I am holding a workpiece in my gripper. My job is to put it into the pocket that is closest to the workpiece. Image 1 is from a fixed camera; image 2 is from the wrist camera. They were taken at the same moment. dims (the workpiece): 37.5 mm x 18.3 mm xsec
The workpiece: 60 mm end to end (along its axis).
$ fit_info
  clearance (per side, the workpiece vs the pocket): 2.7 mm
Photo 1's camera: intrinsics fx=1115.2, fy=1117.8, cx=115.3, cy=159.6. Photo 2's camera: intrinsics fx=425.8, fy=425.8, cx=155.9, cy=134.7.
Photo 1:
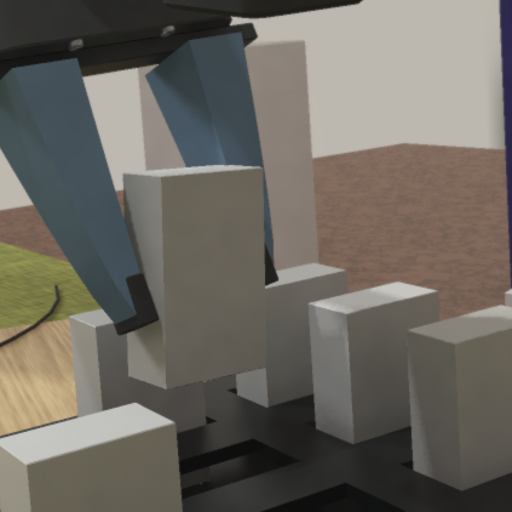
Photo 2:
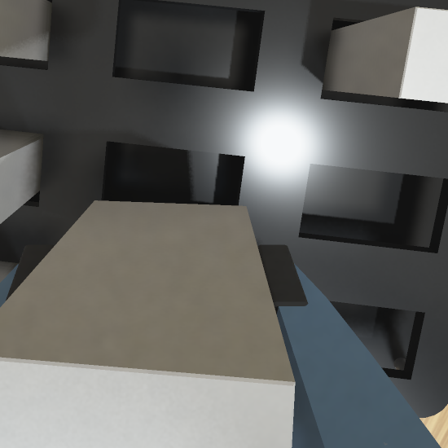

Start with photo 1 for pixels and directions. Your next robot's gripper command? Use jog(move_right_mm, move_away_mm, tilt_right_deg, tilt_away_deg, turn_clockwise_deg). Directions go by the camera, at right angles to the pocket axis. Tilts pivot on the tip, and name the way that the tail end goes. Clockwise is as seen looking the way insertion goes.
jog(3.6, -4.9, -3, -3, 6)
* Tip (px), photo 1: (198, 372)
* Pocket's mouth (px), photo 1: (217, 467)
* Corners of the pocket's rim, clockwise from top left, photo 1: (134, 474), (253, 438), (301, 461), (177, 501)
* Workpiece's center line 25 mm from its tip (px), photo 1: (196, 288)
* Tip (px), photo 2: (168, 238)
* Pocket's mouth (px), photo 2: (171, 185)
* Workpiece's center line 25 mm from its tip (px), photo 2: (156, 288)
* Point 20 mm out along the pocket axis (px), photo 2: (170, 205)
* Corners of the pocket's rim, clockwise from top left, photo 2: (106, 141), (245, 156), (235, 229), (100, 214)
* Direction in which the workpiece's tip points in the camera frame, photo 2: [0.12, -0.15, 0.98]
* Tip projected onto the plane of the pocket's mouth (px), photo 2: (170, 204)
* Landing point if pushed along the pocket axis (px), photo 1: (204, 461)
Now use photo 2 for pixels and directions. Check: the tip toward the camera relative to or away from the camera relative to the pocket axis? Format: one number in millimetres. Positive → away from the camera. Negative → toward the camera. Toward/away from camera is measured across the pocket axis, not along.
6.1
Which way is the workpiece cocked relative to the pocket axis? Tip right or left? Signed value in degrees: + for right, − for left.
4.1
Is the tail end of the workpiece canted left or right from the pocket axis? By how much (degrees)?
4.1 deg left
